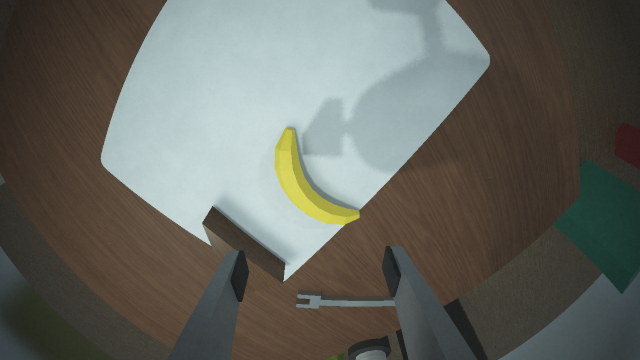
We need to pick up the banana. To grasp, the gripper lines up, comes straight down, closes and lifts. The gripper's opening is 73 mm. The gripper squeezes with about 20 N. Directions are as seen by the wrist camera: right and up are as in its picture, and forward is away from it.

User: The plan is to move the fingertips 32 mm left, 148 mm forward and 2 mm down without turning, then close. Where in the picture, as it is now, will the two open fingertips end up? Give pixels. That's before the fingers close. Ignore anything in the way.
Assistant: (256, 220) and (321, 218)

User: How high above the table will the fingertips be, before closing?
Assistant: 10 mm

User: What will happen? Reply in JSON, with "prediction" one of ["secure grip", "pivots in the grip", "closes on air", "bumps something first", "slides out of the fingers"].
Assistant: {"prediction": "bumps something first"}
